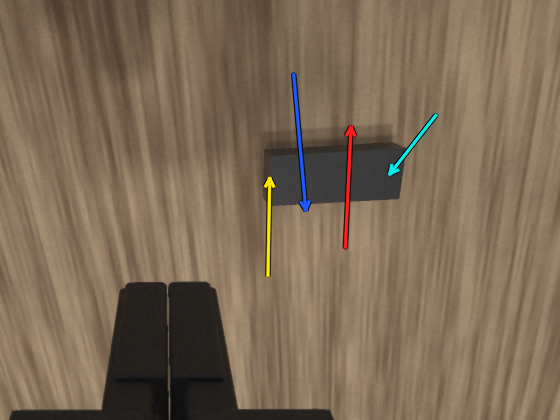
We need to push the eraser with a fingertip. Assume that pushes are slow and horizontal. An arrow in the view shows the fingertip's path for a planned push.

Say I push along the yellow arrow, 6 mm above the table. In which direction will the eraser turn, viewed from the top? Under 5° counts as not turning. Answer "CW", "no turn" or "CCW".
CW
